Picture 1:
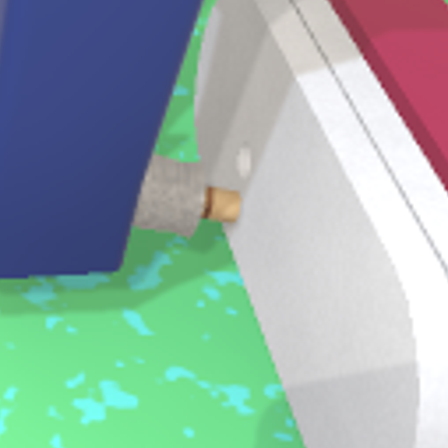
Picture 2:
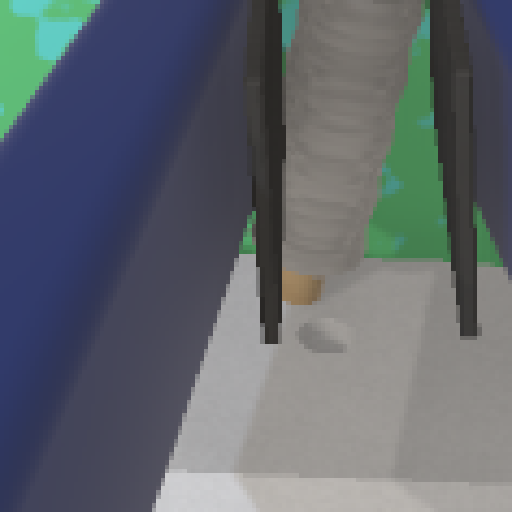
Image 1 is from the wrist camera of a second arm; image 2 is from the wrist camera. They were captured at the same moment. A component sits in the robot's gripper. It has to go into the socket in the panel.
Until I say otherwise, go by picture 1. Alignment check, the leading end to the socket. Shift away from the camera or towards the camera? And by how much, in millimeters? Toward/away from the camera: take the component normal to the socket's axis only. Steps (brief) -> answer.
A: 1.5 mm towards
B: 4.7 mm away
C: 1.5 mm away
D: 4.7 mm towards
Picture 1: leading end at [235, 207], socket at [244, 161]
Picture 2: leading end at [296, 290], socket at [326, 335]
Let g be the gap along the axis, d the offset away from picture 1's camera, and s the offset downward in picture 1
s ≈ 6.6 mm
In picture 1 it looks 0.9 mm out along the axis: 0.94 g + 0.33 d - 0.01 s = 0.9
In picture 2 it looks -3.1 mm across the axis (right is positive): 0.77 d - 0.64 s = -3.1
Solving: g = 0.5 mm, d = 1.5 mm
=> A

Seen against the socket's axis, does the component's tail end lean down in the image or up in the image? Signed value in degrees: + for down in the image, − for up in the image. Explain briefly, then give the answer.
Leading end at [235, 207]
10 mm back along its center line: [167, 194]
If it were straight, that would be at [167, 203]
The difference has a component of 8.8 px up in the image
At about 7.19 px/mm, that's 8.8 / 7.19 = 1.2 mm
Its tail end leans asin(1.2 / 10) = 7° that way, so its leading end points down in the image
=> -7

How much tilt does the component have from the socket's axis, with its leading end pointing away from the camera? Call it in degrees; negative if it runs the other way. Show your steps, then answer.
If it were straight, the component would be seen about 71° from end-on
It's seen about 75° from end-on
Its tail end leans 75 - 71 = 4° away from the camera, so its leading end points towards the camera
=> -4
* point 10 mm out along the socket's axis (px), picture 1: [175, 156]
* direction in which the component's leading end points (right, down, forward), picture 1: [0.98, 0.19, 0.09]
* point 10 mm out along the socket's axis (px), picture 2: [332, 243]
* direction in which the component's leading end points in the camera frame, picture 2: [-0.14, 0.86, 0.49]
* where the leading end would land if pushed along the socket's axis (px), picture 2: [296, 294]
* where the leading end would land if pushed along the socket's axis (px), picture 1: [239, 207]
